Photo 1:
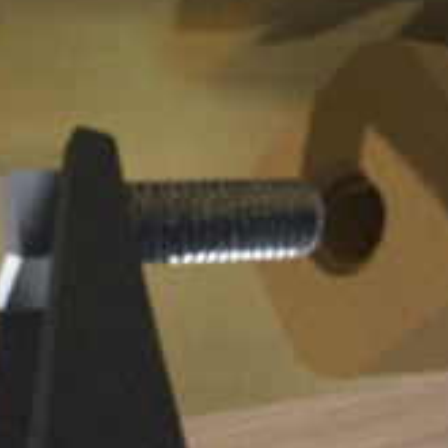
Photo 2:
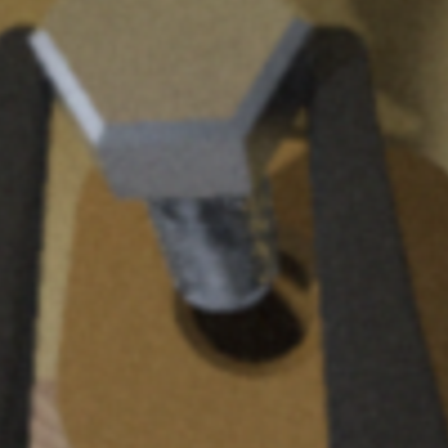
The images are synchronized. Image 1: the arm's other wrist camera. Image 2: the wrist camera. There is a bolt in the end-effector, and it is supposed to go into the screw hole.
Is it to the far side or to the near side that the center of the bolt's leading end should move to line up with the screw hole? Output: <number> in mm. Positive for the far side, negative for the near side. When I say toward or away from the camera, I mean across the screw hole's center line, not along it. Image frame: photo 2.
-2.6
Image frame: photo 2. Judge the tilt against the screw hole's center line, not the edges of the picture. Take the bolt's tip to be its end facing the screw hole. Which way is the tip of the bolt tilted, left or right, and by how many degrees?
Right, 7 degrees
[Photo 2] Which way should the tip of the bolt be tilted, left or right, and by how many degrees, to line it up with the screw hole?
Left, 7 degrees
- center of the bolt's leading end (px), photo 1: (300, 216)
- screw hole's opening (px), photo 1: (340, 217)
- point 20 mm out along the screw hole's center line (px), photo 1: (230, 214)
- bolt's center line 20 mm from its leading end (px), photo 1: (182, 221)
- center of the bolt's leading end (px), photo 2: (223, 258)
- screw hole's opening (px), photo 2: (254, 296)
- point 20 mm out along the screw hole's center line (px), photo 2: (264, 228)
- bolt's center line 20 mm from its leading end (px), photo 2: (204, 180)
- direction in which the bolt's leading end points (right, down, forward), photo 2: [0.11, 0.46, 0.88]
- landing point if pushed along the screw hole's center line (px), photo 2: (222, 269)
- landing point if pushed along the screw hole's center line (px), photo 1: (318, 217)
